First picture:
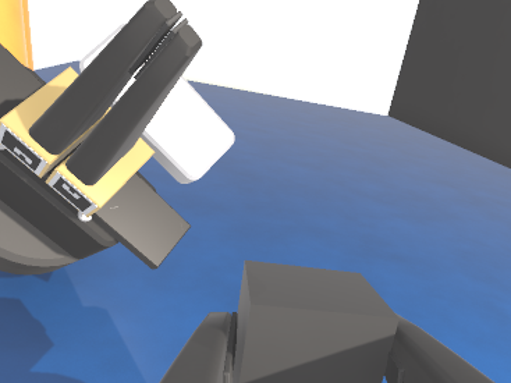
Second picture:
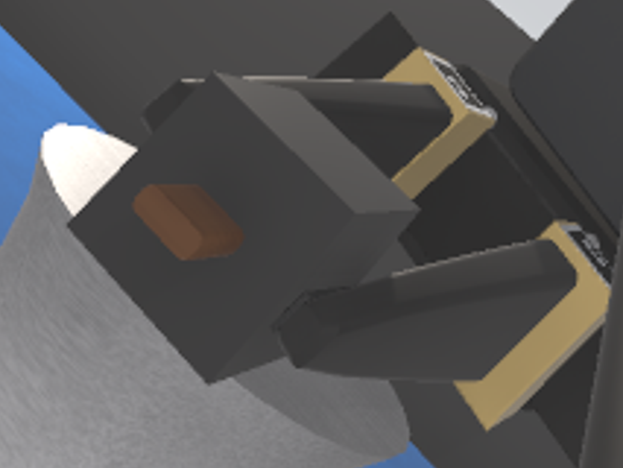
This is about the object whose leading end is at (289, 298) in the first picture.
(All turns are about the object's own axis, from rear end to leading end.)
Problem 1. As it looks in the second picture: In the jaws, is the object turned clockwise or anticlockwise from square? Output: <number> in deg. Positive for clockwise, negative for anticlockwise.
-8
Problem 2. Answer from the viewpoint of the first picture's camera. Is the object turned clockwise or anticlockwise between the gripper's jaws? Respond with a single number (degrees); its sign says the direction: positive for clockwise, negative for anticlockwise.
8
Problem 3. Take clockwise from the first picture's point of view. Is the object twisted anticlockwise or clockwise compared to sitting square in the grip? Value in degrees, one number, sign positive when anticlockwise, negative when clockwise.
-8
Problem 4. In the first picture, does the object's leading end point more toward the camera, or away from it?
away
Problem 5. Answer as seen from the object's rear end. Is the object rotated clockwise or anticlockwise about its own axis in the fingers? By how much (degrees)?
8° clockwise
